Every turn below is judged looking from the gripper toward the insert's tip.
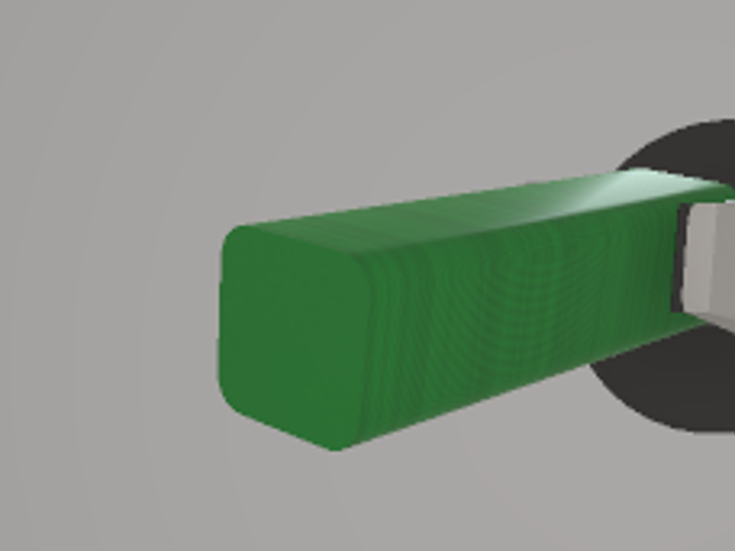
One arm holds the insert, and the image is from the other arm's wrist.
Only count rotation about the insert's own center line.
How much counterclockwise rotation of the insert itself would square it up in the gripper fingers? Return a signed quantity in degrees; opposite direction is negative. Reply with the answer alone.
-10.1
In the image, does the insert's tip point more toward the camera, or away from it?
toward
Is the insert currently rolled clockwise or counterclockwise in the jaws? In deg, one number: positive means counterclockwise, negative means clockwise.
10.1
